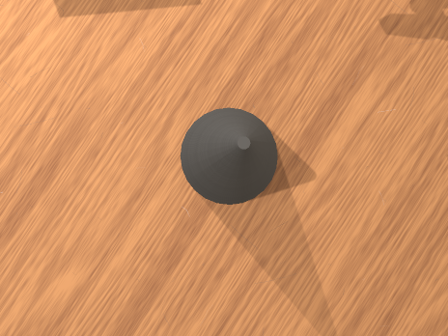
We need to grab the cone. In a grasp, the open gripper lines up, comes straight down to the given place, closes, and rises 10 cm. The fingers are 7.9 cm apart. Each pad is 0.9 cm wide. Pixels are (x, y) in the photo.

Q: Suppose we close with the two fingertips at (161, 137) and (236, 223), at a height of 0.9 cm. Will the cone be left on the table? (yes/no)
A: yes
